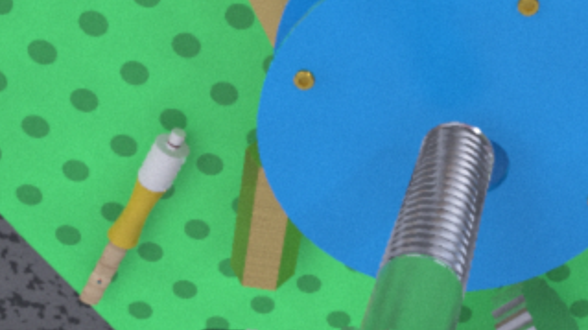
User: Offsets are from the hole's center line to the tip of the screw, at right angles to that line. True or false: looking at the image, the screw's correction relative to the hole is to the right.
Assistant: True

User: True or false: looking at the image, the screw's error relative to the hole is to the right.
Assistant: False

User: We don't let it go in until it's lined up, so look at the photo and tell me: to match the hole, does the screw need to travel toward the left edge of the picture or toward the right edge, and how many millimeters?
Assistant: Toward the right edge, 3.3 mm

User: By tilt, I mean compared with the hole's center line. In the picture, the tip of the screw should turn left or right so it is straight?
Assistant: left

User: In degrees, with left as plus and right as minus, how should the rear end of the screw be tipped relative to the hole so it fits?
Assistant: -10°

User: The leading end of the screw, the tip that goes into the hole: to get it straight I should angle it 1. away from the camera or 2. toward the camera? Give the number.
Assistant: 2

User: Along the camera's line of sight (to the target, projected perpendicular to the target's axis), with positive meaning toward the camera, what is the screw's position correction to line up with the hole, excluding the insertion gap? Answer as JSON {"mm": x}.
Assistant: {"mm": -13.7}
